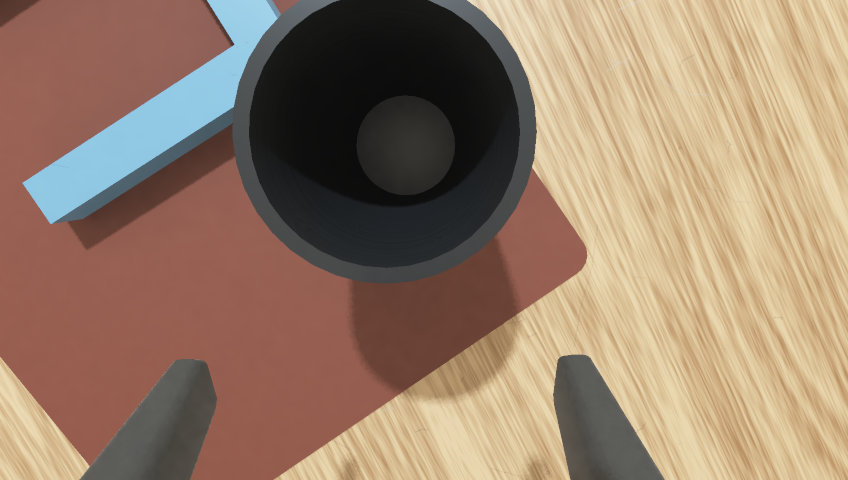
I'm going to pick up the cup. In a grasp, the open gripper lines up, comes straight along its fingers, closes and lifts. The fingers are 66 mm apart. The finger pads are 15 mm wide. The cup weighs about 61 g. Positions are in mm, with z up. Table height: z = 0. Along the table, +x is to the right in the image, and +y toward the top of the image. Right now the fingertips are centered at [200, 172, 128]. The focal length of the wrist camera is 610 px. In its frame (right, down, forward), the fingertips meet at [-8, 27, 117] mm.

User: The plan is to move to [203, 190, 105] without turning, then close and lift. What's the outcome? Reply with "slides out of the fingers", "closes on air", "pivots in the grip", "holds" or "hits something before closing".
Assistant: slides out of the fingers

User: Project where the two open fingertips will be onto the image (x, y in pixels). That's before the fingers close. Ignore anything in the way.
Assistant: [261, 265] and [553, 261]

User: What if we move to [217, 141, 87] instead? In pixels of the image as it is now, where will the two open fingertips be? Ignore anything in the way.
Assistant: [339, 438] and [589, 436]

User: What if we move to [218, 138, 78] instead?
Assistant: [347, 433] and [583, 431]

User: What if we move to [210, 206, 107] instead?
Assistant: [287, 196] and [588, 191]

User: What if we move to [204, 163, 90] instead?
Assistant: [284, 360] and [541, 357]

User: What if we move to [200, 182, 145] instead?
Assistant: [171, 358] and [578, 353]
